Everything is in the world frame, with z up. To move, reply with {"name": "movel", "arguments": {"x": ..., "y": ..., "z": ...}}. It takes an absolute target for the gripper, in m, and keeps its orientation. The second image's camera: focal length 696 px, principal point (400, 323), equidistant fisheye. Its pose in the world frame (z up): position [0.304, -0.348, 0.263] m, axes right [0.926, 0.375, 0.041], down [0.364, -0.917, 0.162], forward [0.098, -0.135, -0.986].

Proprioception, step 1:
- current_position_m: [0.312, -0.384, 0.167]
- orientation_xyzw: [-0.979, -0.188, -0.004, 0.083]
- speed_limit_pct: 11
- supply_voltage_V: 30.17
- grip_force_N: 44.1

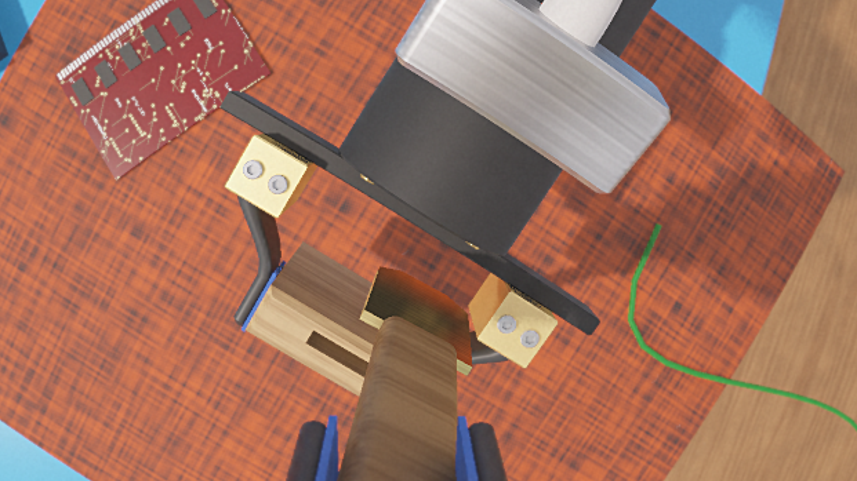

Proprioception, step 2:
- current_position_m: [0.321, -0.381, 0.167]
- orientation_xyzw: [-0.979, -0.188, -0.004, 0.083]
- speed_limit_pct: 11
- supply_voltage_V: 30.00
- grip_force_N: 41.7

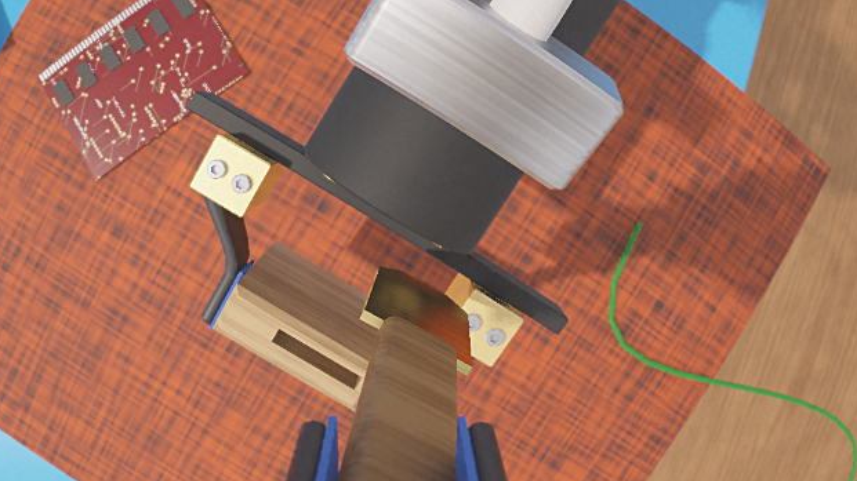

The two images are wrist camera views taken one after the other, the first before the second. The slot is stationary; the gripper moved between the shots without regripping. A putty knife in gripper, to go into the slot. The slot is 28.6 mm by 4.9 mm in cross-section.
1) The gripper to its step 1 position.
{"name": "movel", "arguments": {"x": 0.312, "y": -0.384, "z": 0.167}}
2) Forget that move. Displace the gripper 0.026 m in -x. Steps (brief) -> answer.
Now at [0.321, -0.381, 0.167]
Move by [-0.026, 0.000, 0.000]
x: 0.321 - 0.026 = 0.295
y: -0.381 + 0.000 = -0.381
z: 0.167 + 0.000 = 0.167
Answer: {"name": "movel", "arguments": {"x": 0.295, "y": -0.381, "z": 0.167}}
